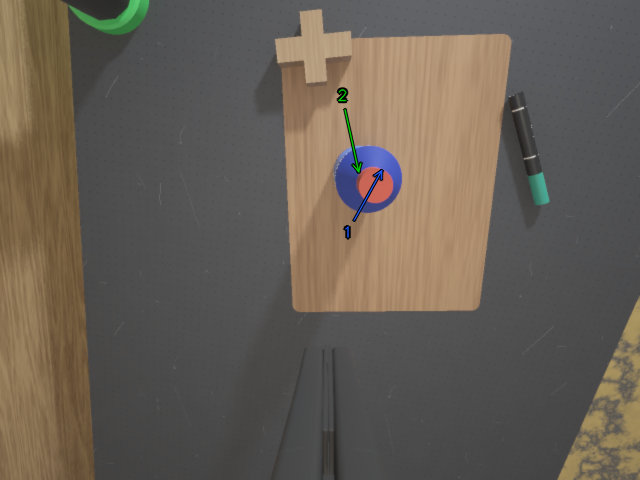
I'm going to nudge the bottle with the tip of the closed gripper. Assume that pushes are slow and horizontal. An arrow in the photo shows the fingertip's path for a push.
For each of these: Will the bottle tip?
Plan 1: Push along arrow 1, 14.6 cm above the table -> Yes.
